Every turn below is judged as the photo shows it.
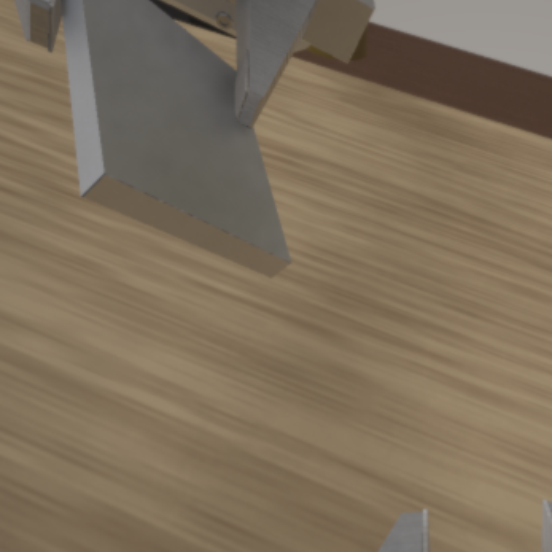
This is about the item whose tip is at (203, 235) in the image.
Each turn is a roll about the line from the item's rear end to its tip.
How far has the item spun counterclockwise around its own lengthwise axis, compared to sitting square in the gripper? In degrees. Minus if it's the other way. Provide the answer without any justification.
-23
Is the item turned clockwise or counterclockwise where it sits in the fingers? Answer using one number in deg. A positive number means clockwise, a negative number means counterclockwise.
23
